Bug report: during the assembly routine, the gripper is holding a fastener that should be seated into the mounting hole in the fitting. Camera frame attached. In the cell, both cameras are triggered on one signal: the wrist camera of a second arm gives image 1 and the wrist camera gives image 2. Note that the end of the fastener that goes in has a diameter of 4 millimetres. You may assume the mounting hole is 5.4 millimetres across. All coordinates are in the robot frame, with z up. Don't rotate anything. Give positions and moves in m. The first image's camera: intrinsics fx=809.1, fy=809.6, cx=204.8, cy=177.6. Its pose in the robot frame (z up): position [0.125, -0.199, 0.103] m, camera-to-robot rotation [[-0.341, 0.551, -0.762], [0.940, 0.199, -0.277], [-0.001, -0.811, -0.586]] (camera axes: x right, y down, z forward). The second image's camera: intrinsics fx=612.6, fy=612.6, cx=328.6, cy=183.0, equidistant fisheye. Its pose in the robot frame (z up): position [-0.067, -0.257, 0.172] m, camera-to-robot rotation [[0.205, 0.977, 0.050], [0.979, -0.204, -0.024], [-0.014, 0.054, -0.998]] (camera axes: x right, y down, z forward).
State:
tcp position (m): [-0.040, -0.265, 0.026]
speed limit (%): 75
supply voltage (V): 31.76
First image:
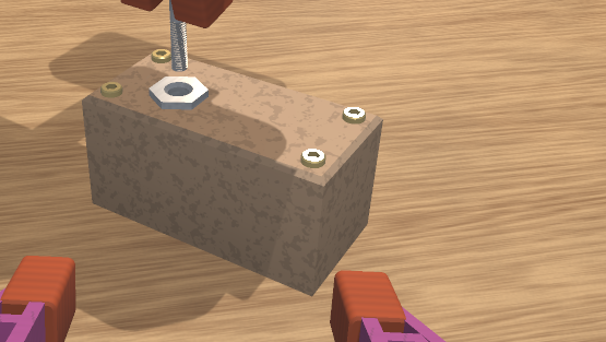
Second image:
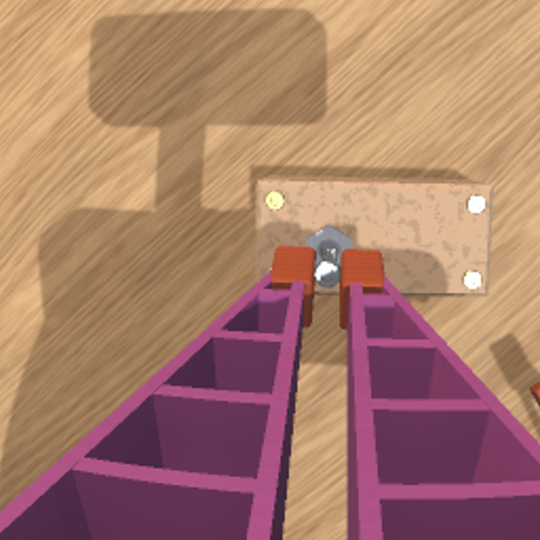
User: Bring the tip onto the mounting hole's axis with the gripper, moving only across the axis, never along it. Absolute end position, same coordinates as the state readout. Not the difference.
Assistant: [-0.040, -0.265, 0.026]
